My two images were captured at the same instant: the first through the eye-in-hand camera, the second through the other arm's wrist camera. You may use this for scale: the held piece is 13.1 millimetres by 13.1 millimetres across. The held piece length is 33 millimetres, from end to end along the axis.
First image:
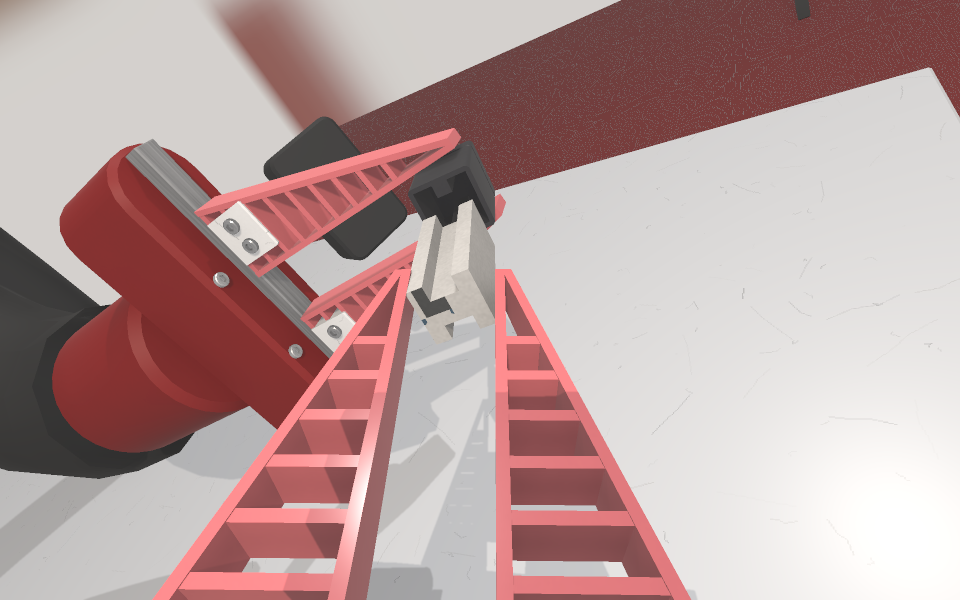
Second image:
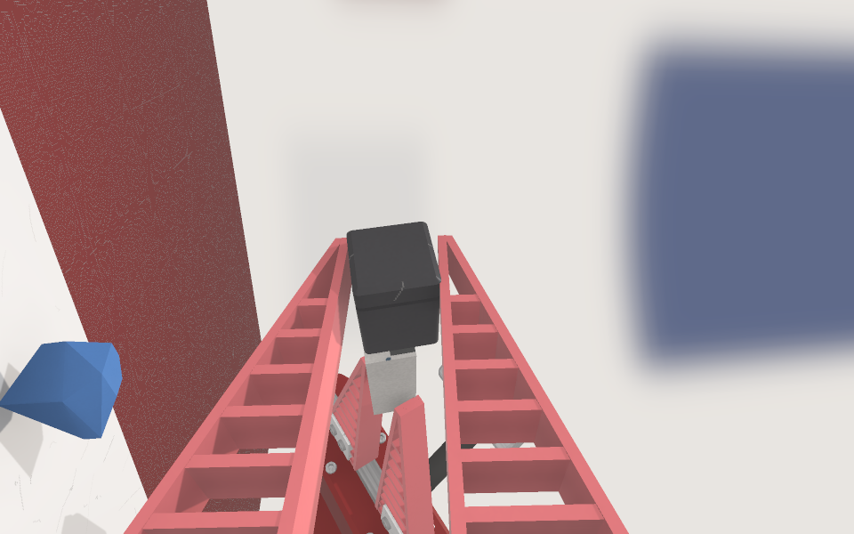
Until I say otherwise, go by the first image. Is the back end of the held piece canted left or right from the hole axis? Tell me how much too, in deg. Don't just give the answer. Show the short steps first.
Tip at (459, 232)
30 mm back along its center line: (452, 299)
If it were straight, that would be at (450, 298)
The difference has a component of 1.9 px right
At about 5.13 px/mm, that's 1.9 / 5.13 = 0.4 mm
Its back end leans asin(0.4 / 30) = 1° that way, so its tip points left
Answer: Right, 1 deg

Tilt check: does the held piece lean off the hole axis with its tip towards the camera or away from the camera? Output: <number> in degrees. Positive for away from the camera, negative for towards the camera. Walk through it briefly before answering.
If it were straight, the held piece would be seen about 25° from end-on
It's seen about 26° from end-on
Its back end leans 26 - 25 = 1° away from the camera, so its tip points towards the camera
Answer: -1

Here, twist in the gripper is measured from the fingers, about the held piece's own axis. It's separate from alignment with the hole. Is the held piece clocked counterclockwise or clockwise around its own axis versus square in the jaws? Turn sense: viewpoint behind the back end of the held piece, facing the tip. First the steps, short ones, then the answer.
Across its tip, its midline runs from (435, 242) to (483, 222)
Square in the fingers, that would run from (432, 233) to (486, 232)
So it's rolled about 24° counterclockwise
Answer: Counterclockwise

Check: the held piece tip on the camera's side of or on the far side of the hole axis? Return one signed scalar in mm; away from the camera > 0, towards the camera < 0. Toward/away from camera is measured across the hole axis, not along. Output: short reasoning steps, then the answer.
The first image: tip at (459, 232), hole at (451, 208)
The second image: tip at (387, 337), hole at (396, 317)
Let g be the gap along the axis, d the offset away from the first image's camera, and s the offset to the right in the first image
s ≈ 2.7 mm
In the first image it looks 5.5 mm out along the axis: 0.38 g + 0.92 d - 0.02 s = 5.5
In the second image it looks 5.1 mm out along the axis: 0.55 g + 0.53 d - 0.65 s = 5.1
Solving: g = 11.0 mm, d = 1.5 mm
Answer: 1.5
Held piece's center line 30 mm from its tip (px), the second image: (391, 387)
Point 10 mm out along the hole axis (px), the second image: (398, 338)
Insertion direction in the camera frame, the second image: [0.01, -0.63, -0.78]
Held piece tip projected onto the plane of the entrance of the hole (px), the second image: (384, 314)
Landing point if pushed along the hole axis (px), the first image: (461, 214)

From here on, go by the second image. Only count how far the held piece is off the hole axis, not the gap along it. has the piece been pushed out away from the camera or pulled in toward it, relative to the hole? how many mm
pushed out away from the camera, 1.3 mm
